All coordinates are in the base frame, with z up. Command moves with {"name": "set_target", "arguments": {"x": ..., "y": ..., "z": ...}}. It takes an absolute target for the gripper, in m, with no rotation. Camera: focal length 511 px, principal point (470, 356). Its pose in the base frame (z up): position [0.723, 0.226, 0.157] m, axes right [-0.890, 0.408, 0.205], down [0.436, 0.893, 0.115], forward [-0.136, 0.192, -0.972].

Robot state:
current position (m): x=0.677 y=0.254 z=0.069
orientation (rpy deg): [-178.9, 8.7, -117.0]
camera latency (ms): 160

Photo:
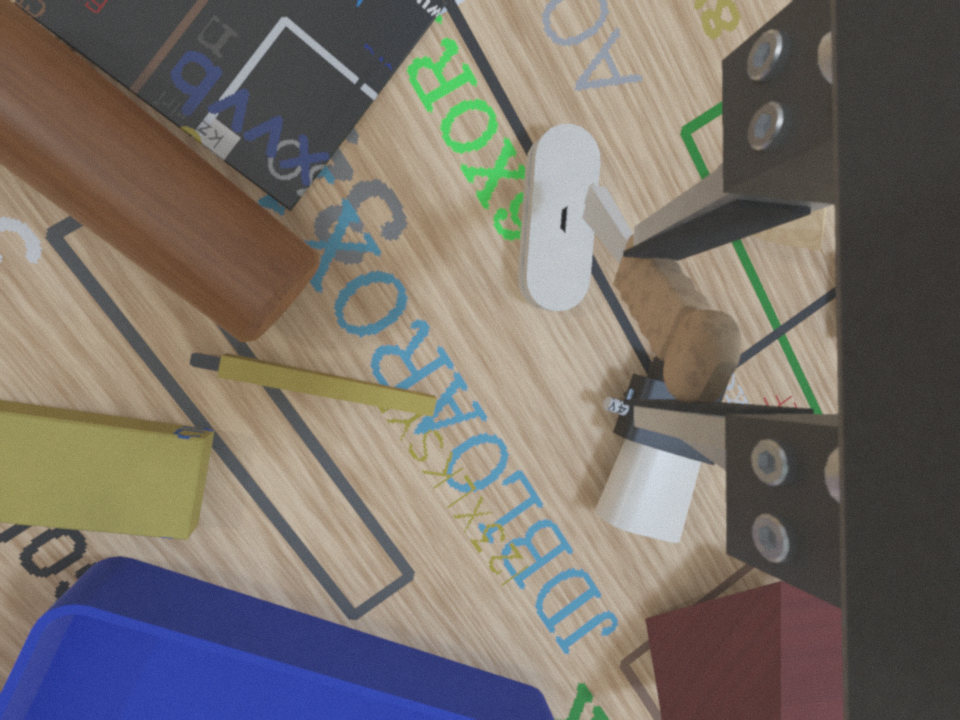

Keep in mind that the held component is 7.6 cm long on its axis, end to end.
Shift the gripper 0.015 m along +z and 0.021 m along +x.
{"name": "set_target", "arguments": {"x": 0.698, "y": 0.254, "z": 0.084}}
